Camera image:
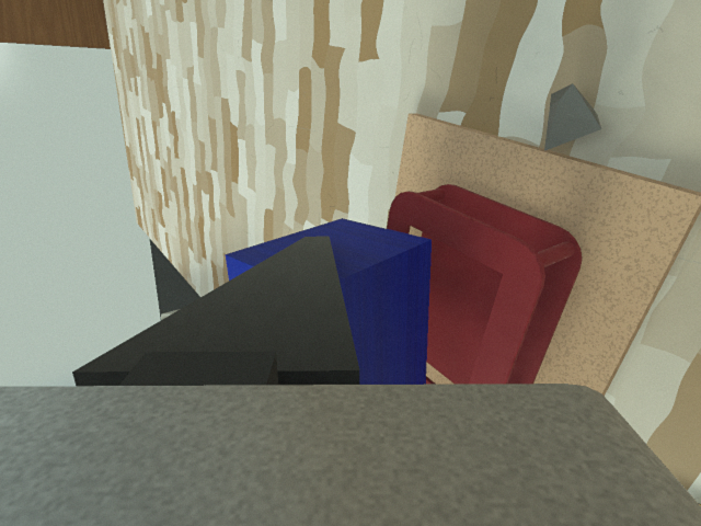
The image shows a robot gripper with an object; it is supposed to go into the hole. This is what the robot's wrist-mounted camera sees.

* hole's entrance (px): (434, 316)
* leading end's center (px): (383, 299)
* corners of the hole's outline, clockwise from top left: (407, 224), (503, 274), (460, 408), (385, 346)
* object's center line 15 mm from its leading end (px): (357, 313)
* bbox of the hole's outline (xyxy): [385, 224, 503, 408]
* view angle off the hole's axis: 46 degrees
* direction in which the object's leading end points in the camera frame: [0.69, -0.29, 0.66]
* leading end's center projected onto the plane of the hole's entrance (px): (404, 291)
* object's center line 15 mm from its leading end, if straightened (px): (353, 310)

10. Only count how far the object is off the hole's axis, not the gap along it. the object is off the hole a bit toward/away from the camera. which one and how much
away, 10.3 mm

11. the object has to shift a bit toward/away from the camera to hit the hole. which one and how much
toward, 10.3 mm

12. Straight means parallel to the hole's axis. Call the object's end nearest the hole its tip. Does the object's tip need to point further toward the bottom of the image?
Yes

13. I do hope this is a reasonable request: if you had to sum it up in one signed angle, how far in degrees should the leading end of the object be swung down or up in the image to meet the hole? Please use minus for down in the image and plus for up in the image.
-6°

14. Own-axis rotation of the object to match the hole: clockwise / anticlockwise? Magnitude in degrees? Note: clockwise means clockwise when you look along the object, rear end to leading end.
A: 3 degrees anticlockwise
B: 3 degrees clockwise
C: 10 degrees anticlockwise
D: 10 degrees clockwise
D

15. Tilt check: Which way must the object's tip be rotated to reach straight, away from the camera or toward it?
The tip must be rotated 5° toward the camera.

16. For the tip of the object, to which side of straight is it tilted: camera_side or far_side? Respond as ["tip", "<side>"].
["tip", "far_side"]
